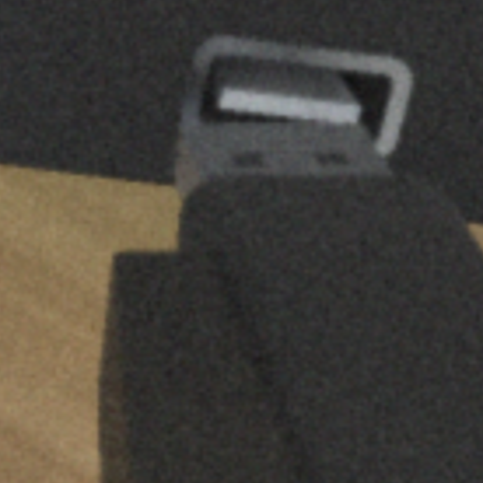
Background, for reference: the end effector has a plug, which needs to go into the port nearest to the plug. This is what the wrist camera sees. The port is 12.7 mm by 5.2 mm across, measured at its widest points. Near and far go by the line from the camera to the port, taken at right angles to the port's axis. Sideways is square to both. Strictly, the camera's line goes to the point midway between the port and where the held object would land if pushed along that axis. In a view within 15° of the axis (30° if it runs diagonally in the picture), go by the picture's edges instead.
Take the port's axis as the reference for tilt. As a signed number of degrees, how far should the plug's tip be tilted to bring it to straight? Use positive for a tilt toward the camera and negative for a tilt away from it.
-2°

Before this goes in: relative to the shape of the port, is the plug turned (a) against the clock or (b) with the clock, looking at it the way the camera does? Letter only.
a

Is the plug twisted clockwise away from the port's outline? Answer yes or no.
No

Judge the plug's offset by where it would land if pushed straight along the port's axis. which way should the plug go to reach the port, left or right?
right

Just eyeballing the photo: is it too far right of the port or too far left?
It's too far left.

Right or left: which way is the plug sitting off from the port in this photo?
left

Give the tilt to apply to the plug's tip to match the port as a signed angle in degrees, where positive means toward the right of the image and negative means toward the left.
-2°
